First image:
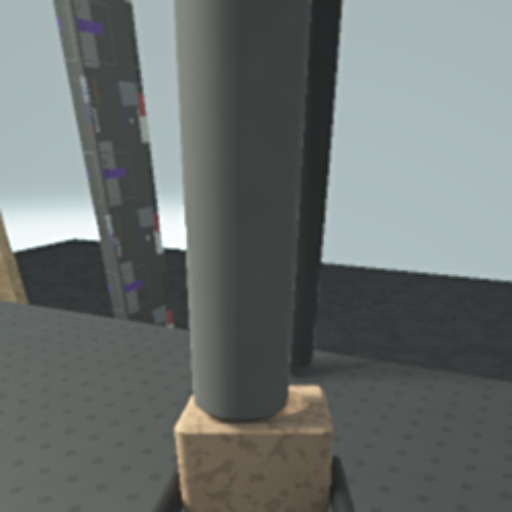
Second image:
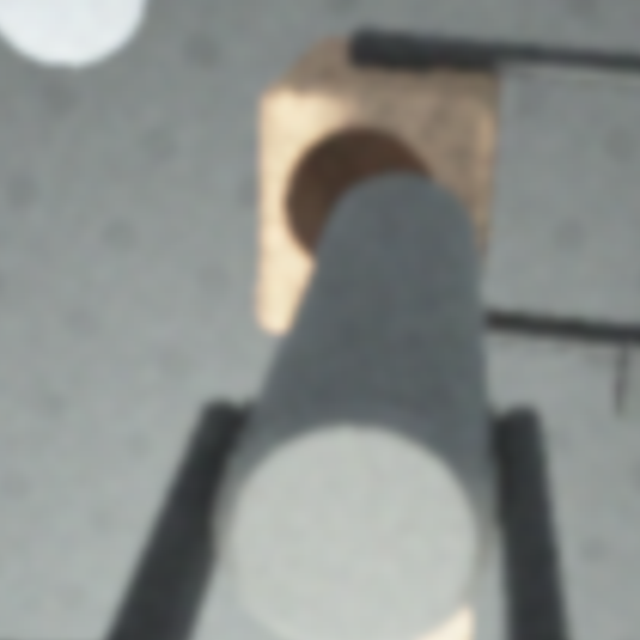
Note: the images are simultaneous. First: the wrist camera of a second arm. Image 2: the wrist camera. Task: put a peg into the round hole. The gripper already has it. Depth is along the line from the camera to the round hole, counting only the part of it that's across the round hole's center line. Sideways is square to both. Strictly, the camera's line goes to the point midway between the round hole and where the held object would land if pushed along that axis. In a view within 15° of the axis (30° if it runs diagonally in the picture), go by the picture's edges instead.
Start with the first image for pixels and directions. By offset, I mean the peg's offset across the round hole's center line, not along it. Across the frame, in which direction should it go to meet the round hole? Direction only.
right
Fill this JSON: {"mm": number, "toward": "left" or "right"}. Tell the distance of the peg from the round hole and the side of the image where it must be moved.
{"mm": 7, "toward": "right"}
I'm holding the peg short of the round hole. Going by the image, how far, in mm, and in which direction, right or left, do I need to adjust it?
7 mm, right
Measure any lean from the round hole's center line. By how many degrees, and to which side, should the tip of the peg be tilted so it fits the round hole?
3° to the right
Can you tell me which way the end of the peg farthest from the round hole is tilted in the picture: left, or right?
Right
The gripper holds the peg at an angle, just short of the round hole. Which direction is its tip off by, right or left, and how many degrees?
Left, 3 degrees
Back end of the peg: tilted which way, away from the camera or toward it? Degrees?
Toward the camera, 4°
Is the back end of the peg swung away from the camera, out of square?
No
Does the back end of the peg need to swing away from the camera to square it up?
Yes
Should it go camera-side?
No.
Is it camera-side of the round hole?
Yes.
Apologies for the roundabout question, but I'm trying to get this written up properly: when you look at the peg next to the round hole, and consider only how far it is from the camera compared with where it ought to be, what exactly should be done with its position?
Move it farther from the camera
